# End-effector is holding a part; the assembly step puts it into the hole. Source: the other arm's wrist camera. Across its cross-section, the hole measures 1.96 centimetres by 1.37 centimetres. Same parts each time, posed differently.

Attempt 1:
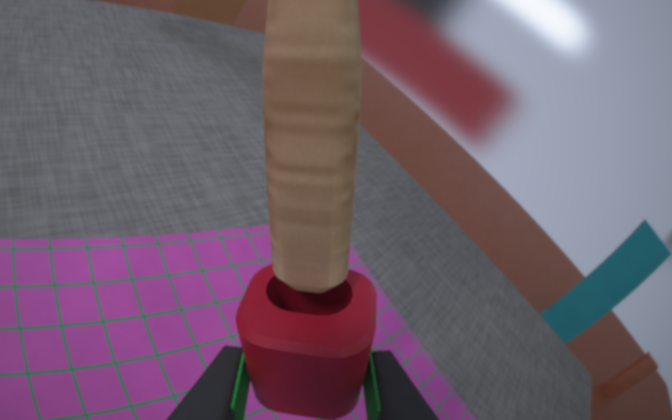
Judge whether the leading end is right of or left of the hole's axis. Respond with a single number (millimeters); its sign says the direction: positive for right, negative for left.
0.2
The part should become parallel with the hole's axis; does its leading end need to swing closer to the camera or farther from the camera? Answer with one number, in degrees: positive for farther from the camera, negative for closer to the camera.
0
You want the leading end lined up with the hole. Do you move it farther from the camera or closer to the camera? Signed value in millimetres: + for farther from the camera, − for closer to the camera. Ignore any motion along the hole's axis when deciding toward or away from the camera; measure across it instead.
0.1
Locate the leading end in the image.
[310, 281]
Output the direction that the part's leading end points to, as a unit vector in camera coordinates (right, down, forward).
[-0.02, 0.93, 0.37]

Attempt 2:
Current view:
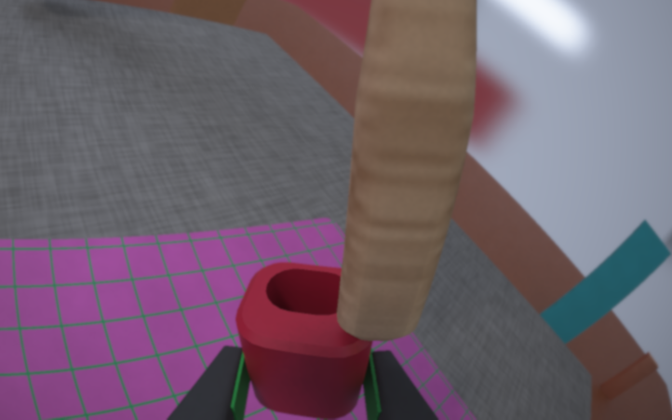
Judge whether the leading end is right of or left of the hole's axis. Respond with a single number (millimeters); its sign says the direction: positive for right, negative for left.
14.7
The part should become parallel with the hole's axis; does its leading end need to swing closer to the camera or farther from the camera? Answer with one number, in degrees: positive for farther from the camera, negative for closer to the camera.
0
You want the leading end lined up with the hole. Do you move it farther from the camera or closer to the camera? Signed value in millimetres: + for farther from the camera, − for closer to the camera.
10.0
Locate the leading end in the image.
[375, 329]
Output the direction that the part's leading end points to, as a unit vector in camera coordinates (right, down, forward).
[-0.03, 0.93, 0.37]

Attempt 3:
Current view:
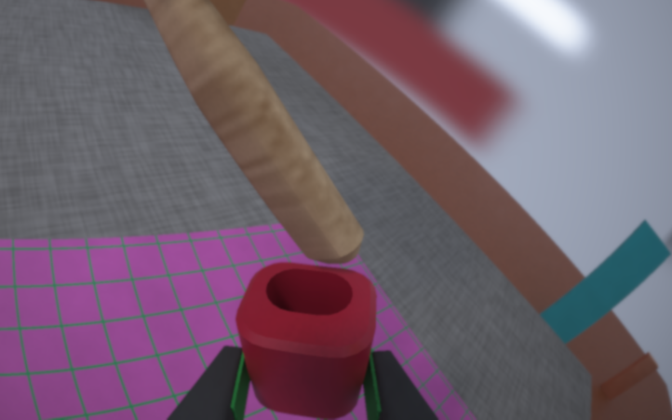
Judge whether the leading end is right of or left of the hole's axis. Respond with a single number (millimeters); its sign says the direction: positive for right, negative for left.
7.0
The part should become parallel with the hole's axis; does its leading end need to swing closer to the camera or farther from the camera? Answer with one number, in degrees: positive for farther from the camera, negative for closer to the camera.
1
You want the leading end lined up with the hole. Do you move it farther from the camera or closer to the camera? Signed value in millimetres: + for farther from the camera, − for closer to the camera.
-7.2
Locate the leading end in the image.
[341, 254]
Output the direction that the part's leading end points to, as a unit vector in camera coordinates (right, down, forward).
[0.51, 0.81, 0.28]

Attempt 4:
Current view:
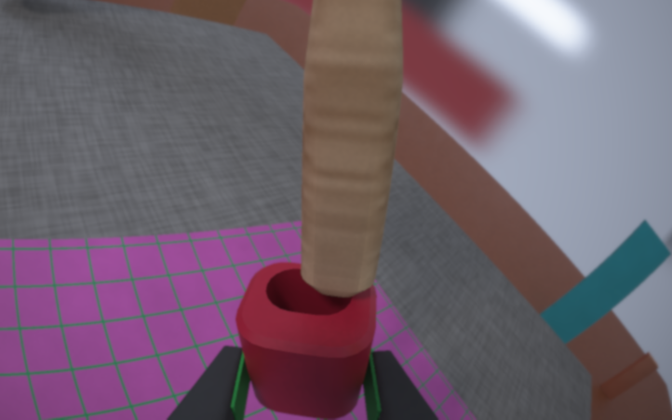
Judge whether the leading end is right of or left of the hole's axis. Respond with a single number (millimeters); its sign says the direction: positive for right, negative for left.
6.1
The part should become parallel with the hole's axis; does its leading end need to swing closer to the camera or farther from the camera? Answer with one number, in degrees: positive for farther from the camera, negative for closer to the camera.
0
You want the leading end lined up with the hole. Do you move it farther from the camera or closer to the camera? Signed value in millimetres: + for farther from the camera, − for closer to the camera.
0.3
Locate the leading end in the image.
[337, 286]
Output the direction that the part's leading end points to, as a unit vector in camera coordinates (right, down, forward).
[-0.03, 0.93, 0.36]

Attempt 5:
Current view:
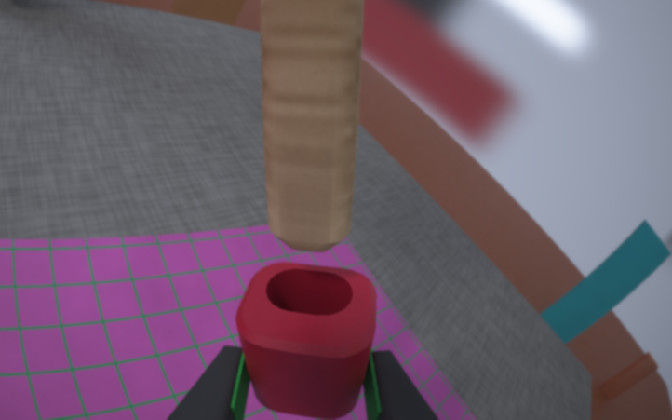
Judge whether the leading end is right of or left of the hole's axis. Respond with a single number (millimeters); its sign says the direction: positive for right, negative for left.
0.0
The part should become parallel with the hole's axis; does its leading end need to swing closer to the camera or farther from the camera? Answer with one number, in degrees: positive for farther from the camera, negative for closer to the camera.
0
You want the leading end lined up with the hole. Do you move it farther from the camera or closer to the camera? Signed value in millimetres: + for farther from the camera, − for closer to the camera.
0.0
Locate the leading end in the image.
[309, 241]
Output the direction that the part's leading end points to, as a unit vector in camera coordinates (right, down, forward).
[-0.02, 0.93, 0.37]

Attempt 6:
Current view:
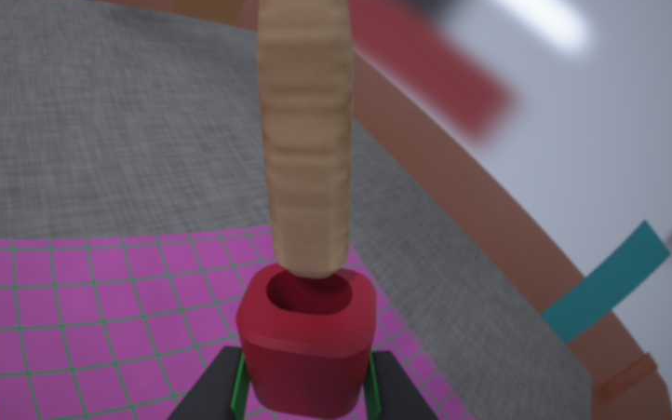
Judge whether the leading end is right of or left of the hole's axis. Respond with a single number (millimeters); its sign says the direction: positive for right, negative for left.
0.5
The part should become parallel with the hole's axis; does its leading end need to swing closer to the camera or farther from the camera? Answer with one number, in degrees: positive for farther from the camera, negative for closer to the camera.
0
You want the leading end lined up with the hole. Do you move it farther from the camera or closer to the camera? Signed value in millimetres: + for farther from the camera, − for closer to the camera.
-1.9
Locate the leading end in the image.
[311, 268]
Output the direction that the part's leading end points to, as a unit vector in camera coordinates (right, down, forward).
[0.02, 0.93, 0.37]

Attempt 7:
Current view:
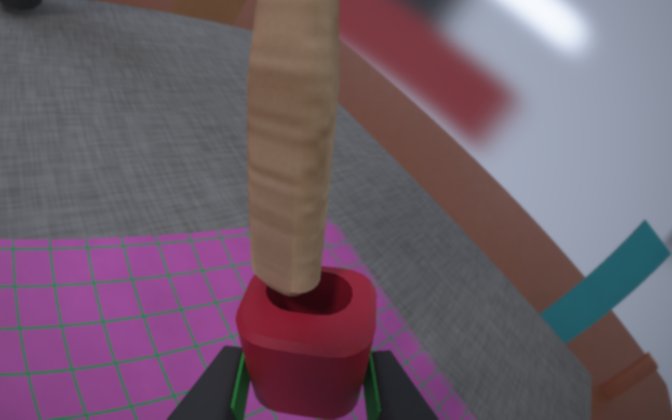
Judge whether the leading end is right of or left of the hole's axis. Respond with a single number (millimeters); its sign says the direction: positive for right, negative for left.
-5.4
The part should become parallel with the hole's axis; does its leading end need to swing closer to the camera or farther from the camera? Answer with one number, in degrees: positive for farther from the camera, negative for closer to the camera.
-1
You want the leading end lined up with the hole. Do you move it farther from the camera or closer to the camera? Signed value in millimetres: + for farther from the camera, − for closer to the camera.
-1.5
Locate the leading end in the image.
[285, 283]
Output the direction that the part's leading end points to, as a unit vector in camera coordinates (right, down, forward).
[-0.07, 0.92, 0.38]

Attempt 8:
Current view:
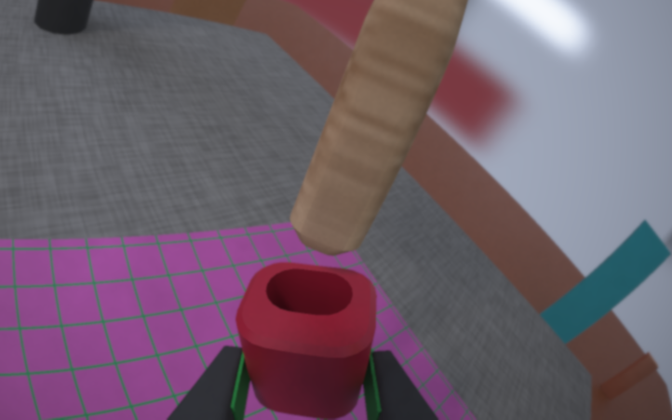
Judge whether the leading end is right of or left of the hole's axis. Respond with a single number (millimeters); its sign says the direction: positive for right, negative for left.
2.2
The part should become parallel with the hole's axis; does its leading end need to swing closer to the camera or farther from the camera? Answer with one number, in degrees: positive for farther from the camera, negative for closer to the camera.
-1
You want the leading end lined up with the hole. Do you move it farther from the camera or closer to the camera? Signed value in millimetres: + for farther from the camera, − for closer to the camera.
-3.6
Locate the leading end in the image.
[319, 242]
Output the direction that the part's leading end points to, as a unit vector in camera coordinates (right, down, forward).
[-0.33, 0.87, 0.36]
